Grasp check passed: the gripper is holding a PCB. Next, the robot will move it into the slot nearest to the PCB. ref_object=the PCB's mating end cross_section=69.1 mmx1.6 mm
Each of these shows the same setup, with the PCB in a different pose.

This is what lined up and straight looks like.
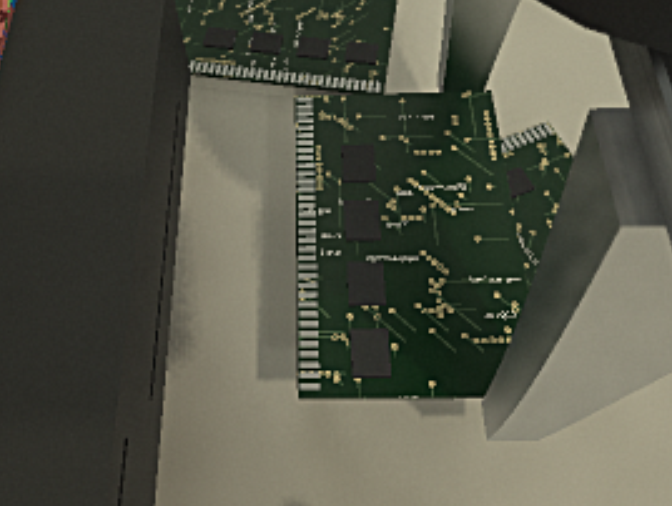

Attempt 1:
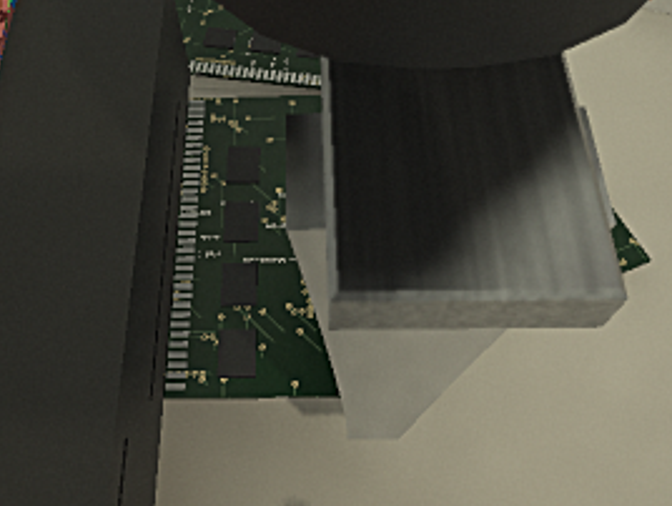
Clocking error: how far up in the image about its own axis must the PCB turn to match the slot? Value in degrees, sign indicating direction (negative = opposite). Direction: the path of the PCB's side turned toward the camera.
0
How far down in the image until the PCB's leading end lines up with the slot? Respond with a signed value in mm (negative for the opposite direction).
0.2
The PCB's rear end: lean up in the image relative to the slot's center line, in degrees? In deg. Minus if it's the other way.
0
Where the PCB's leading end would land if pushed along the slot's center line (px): (166, 232)
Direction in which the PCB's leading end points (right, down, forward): [-1.00, 0.02, 0.06]

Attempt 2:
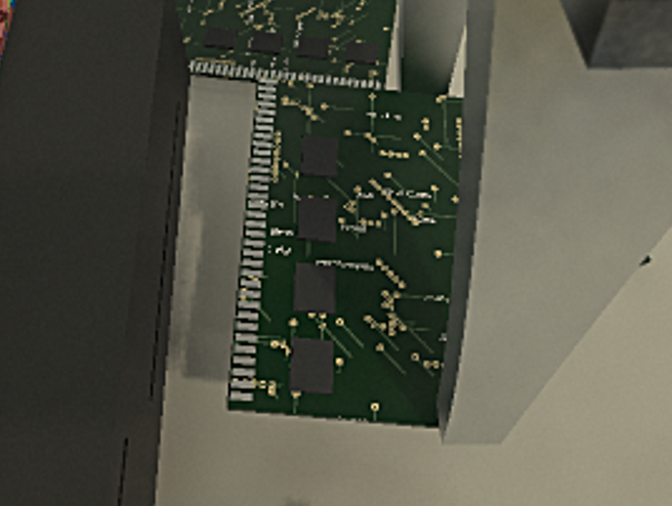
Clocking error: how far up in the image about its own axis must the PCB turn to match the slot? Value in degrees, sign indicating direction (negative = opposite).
0
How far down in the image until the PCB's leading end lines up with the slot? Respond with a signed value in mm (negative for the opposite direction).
1.9
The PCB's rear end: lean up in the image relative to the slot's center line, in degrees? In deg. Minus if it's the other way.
-7
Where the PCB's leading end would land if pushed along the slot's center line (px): (150, 224)
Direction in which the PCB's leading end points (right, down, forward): [-0.99, -0.10, -0.04]

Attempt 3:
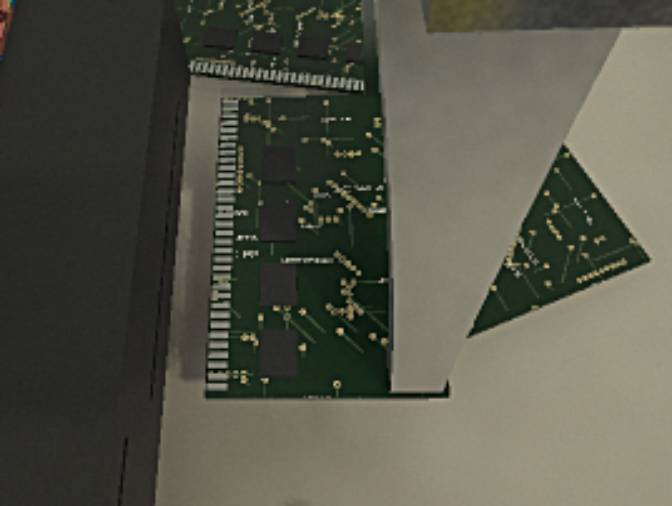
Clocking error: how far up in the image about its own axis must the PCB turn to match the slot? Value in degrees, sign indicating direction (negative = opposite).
0
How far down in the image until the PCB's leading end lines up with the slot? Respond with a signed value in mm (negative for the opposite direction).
0.0
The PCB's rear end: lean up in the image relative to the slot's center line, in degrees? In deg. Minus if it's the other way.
0
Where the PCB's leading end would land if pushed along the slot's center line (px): (166, 233)
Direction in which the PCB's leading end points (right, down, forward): [-1.00, 0.02, 0.06]

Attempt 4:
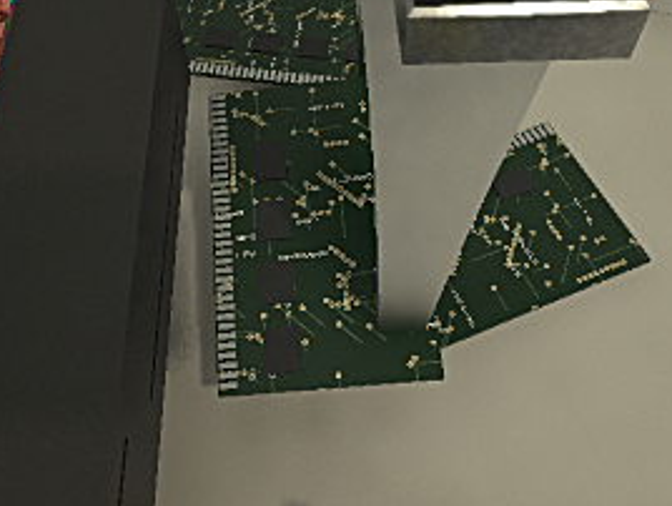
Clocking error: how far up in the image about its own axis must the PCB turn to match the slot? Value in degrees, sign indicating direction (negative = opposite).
9
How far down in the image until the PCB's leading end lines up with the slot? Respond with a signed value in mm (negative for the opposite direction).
-0.5
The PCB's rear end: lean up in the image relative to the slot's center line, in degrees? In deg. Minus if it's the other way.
5
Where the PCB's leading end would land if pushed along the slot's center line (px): (173, 235)
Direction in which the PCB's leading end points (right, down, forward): [-0.99, 0.11, 0.11]

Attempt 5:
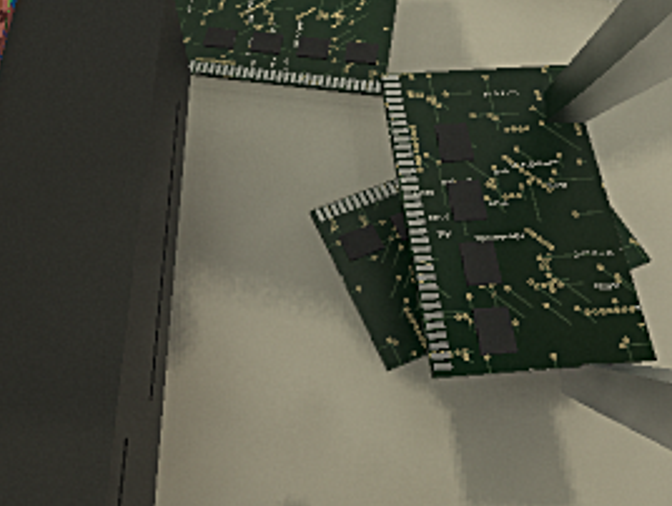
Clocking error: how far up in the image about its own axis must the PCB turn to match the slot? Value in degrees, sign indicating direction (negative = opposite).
6
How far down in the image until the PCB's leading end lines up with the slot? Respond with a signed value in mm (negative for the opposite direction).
3.2
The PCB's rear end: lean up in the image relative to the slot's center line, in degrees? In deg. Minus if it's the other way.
3
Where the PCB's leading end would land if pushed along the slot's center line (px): (170, 217)
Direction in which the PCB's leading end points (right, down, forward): [-1.00, 0.06, -0.06]

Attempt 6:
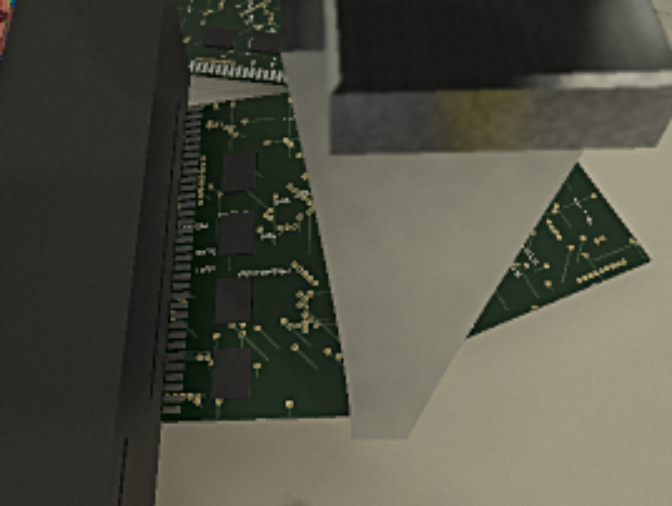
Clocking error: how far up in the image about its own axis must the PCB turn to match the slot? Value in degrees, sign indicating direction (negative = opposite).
3
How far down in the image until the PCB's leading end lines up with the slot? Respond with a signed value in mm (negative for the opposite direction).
-3.2
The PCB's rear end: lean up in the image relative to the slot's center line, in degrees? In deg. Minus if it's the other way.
4
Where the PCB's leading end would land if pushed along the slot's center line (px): (164, 248)
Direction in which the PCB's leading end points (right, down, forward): [-0.97, 0.10, 0.23]

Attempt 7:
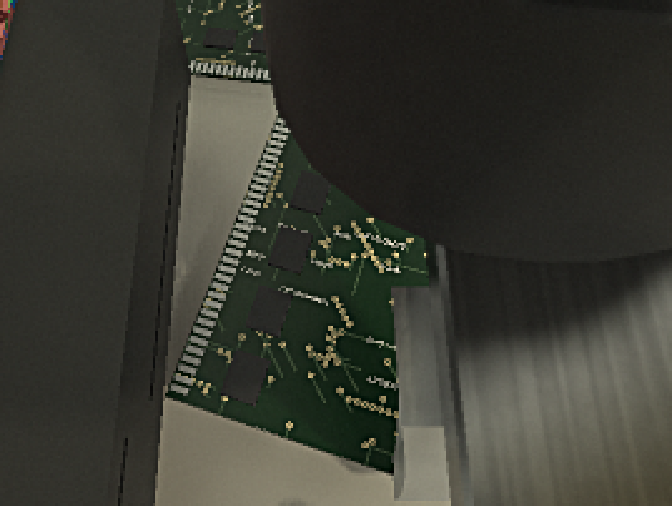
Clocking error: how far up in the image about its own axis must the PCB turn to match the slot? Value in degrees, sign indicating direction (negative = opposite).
2
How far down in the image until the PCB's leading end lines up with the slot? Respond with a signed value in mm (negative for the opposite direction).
-1.7
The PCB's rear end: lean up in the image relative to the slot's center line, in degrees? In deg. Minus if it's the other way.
-17
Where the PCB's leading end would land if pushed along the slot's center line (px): (169, 241)
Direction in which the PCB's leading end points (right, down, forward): [-0.94, -0.26, 0.19]
